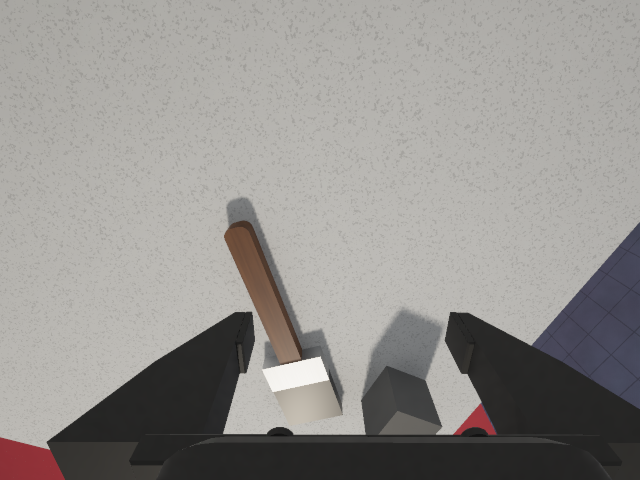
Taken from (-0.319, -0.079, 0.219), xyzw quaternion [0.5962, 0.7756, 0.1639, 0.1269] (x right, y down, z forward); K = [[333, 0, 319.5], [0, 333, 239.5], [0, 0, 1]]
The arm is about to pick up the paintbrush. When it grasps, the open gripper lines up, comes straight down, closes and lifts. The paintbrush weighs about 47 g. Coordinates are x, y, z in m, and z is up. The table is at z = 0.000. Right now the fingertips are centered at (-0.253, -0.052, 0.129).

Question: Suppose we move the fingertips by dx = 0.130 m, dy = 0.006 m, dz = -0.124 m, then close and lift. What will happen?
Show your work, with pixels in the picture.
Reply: Open fingertips: (260, 353) and (338, 353)
Their height above the table: 0.005 m
Way in: clear.
The fingers overlap it by 0.008 m from their tips.
Width at the pads: 0.038 m
Once gripped, the pads press on it about 15° from head-on.
Weight: about 47 g
Center of mass: (290, 353), 0.007 m horizontally from the middle of where it's gripped
The pads can hold that.
Answer: It's held firmly, and lifts cleanly.

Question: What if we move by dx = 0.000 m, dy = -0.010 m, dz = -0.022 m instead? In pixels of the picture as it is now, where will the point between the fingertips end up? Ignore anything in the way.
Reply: (321, 284)

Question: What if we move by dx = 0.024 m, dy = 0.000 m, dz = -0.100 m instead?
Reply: (326, 254)
